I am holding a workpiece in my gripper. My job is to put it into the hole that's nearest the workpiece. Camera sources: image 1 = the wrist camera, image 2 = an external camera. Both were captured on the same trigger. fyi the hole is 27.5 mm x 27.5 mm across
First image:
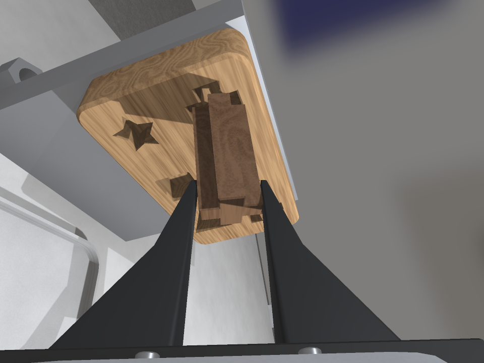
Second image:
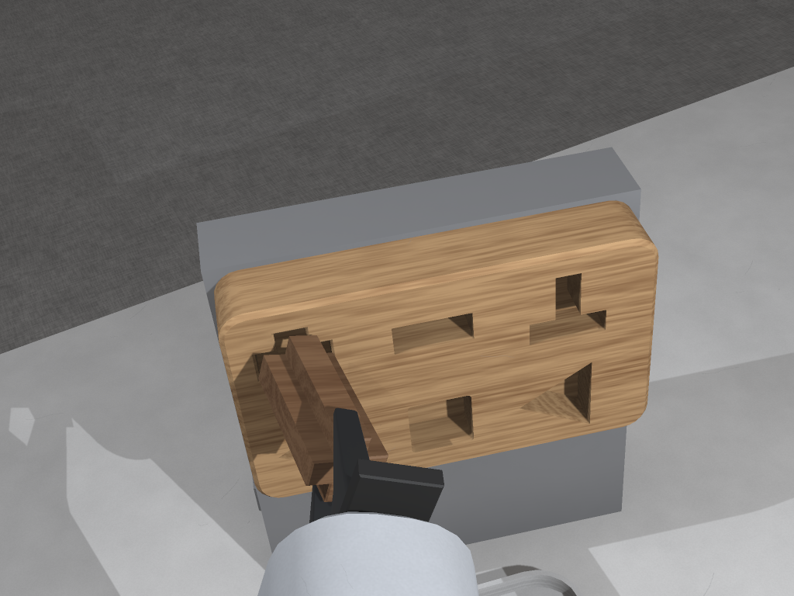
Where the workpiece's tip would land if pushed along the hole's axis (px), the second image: (294, 357)
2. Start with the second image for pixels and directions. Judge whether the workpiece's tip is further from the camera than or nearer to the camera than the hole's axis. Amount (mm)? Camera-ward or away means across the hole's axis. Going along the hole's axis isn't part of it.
Nearer, 2 mm
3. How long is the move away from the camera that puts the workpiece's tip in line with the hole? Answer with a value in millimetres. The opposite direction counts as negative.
+2
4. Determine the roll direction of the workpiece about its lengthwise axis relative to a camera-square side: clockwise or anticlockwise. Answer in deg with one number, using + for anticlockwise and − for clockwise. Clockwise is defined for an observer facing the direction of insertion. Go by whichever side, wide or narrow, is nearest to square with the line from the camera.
-31.3
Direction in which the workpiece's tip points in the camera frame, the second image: [-0.36, -0.55, 0.75]
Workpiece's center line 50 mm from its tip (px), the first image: (229, 198)
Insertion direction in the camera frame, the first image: [-0.07, -0.77, 0.63]
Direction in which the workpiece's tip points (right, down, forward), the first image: [-0.13, -0.86, 0.48]
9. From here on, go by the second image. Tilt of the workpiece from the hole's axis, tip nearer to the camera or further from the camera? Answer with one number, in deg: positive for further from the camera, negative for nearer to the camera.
+0.3
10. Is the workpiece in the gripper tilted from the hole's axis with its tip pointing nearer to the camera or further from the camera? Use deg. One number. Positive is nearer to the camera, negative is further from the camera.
-0.3
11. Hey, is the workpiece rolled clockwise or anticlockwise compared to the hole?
Clockwise
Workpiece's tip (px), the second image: (295, 364)
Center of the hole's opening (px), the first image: (215, 108)
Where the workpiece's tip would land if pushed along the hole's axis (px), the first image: (218, 107)
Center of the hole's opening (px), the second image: (295, 361)
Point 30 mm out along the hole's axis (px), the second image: (305, 417)
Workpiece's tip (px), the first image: (218, 112)
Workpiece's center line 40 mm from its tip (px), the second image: (331, 437)
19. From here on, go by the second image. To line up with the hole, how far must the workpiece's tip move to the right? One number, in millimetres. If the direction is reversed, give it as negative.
0
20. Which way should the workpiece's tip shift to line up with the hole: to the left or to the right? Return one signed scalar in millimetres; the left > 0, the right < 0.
0
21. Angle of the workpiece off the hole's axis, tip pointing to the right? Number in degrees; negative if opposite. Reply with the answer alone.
-10.5
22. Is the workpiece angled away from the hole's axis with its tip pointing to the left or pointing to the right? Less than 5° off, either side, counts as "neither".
Left
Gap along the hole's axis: 4 mm
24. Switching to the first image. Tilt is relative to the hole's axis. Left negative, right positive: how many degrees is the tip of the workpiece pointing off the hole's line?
-3.8°
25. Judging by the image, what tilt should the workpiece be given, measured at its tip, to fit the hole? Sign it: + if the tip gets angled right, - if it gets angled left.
3.8°
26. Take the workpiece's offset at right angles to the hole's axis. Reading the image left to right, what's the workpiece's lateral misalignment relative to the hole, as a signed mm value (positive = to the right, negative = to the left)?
+2 mm
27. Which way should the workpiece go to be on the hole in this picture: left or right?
left
